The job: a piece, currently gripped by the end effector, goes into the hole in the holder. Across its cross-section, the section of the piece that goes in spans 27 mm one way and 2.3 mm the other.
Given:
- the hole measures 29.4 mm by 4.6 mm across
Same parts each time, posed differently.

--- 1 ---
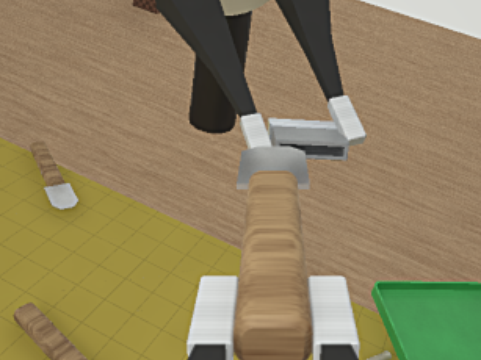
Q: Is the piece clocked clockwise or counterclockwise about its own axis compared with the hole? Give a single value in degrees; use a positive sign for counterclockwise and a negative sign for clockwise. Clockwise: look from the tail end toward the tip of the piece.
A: 4
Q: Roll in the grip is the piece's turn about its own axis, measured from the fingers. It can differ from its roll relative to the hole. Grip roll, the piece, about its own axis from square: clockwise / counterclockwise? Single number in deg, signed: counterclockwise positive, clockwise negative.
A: 0
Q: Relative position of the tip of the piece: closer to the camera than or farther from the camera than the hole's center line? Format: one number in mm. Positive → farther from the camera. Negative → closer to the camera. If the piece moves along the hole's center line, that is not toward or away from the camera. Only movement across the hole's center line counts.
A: -8

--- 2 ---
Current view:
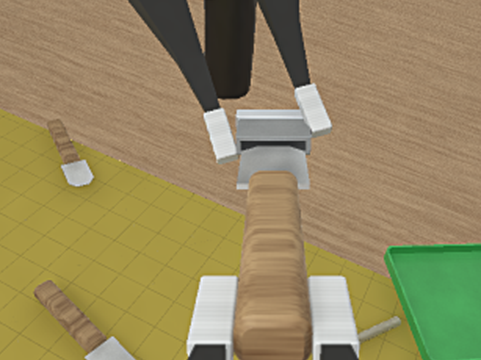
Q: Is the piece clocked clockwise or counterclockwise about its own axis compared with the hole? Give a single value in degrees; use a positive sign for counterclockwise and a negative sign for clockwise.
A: 0
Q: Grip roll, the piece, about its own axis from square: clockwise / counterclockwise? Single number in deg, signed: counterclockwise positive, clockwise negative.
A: 0
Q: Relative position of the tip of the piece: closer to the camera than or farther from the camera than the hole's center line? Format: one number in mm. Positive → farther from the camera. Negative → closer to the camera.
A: 0

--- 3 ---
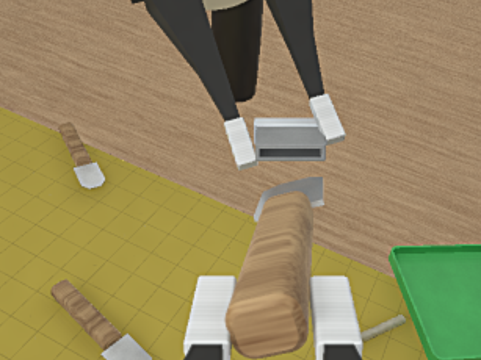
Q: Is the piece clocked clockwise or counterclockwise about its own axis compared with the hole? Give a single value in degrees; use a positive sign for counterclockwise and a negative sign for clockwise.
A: 17
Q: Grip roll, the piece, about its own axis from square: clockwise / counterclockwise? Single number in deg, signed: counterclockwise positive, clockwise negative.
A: 16
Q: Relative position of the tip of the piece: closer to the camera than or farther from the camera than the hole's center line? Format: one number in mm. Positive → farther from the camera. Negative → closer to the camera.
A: 8

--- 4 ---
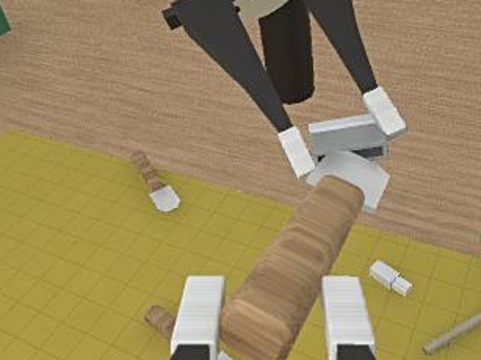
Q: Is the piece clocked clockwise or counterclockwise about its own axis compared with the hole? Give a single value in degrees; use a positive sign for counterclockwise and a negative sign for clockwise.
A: -30
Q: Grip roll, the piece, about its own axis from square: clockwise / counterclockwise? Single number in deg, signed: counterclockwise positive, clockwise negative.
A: -19
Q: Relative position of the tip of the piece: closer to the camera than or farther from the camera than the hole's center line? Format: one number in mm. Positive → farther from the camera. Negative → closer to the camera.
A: -1

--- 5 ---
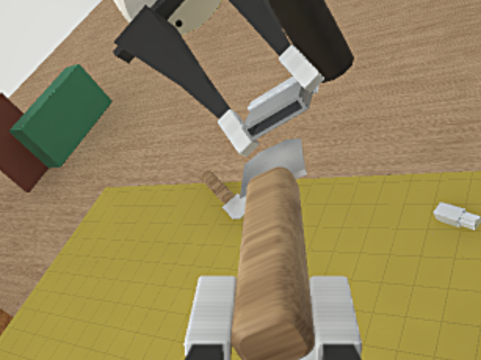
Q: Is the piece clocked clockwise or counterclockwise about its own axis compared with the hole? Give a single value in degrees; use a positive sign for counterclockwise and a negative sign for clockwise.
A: -7
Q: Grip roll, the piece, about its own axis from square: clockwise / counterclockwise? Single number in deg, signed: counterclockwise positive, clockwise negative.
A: 27
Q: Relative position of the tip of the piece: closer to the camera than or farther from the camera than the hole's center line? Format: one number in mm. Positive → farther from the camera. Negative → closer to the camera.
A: 4

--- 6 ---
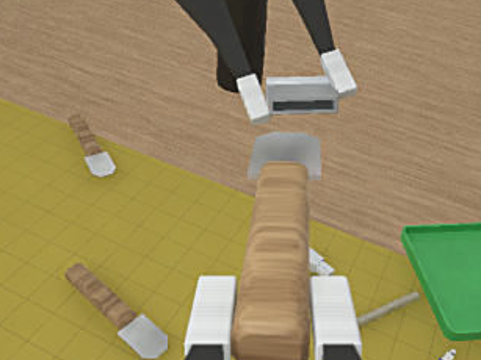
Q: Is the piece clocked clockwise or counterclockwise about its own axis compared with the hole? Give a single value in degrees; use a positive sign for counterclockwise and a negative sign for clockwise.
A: -2
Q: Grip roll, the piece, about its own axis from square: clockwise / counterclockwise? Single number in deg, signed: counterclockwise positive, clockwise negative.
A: 0
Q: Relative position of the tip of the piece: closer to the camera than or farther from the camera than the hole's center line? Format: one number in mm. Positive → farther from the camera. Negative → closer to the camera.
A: 4

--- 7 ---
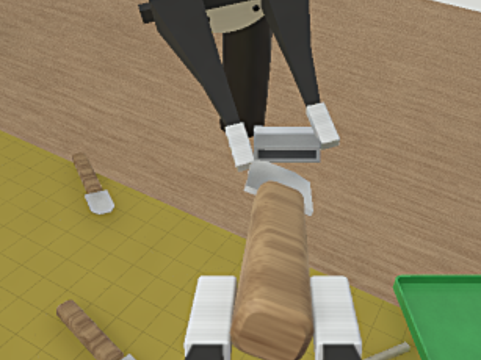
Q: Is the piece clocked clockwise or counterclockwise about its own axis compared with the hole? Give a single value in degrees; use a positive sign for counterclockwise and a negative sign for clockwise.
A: -22
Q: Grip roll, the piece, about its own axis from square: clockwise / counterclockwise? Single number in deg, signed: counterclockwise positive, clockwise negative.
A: -22
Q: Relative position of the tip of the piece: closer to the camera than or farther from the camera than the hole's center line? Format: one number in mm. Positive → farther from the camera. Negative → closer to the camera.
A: -2

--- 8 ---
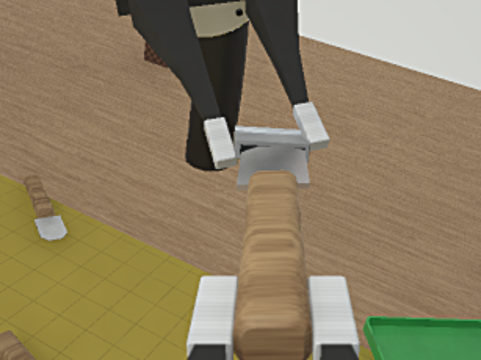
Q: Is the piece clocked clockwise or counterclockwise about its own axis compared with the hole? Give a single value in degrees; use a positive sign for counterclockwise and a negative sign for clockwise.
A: 6
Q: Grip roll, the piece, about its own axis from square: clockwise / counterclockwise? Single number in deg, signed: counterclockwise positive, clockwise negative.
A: 2
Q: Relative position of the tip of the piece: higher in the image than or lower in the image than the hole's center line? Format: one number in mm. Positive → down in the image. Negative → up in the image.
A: -3
